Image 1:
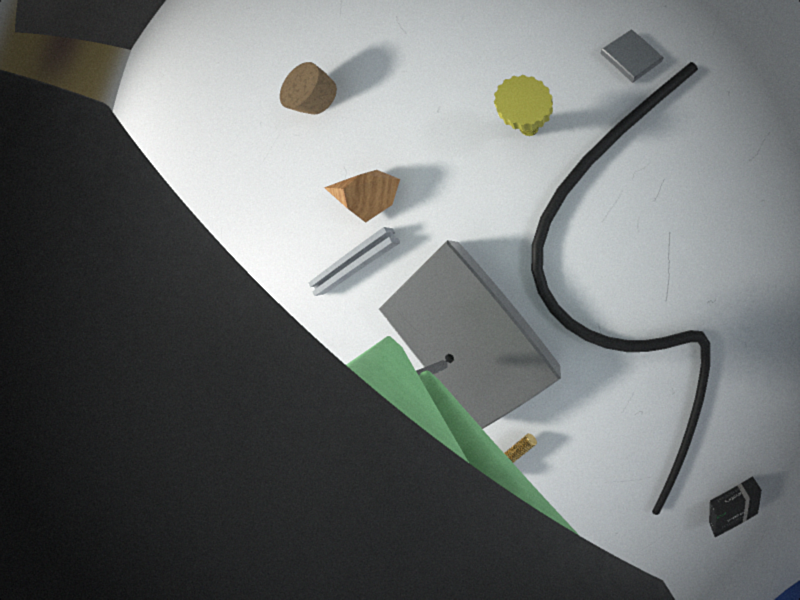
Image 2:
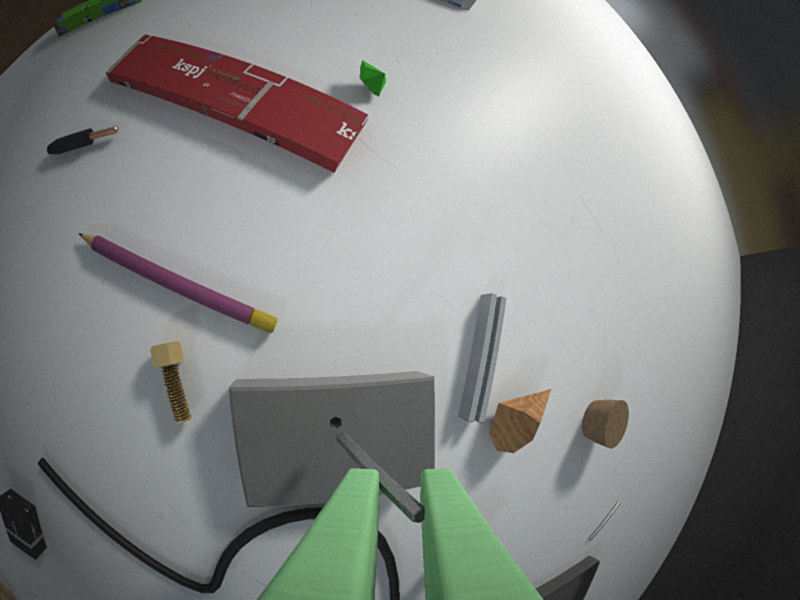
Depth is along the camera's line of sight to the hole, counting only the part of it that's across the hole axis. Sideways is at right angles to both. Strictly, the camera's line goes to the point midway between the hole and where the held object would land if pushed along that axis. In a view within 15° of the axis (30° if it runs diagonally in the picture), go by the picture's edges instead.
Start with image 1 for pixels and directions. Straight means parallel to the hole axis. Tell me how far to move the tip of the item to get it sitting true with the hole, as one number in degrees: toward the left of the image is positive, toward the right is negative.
3°
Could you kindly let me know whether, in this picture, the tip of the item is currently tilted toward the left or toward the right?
The tip is tilted toward the right.
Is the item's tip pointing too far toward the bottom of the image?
Yes
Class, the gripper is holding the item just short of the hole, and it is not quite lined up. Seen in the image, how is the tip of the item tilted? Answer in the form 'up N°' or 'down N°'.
down 9°
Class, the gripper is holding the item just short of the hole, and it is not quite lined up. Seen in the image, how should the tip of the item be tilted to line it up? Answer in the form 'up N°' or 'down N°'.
up 9°
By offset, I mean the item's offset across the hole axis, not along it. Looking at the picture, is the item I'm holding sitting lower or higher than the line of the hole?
higher
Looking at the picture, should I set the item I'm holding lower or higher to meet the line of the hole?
lower
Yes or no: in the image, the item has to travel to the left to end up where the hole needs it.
Yes
